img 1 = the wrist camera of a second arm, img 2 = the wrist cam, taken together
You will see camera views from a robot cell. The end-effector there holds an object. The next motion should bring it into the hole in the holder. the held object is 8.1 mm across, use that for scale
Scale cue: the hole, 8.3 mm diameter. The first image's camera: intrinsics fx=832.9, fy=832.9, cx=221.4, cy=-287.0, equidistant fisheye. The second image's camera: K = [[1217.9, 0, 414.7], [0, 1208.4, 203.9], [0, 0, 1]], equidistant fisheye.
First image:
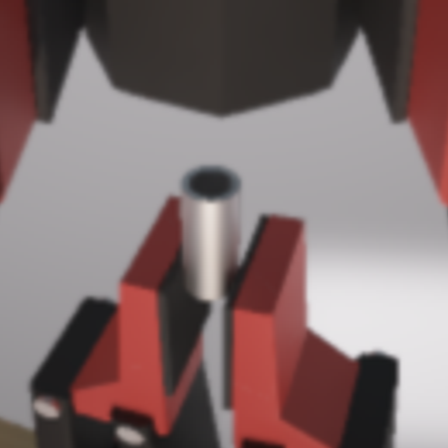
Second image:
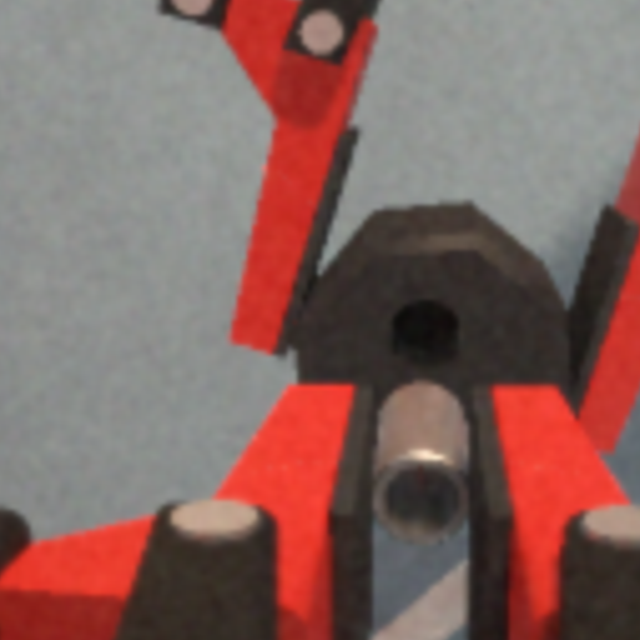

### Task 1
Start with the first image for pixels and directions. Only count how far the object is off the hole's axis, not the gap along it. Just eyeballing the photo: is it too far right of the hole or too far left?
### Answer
It's too far right.
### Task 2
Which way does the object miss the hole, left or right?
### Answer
right
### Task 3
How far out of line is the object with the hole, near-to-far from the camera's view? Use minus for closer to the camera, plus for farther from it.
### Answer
+3 mm
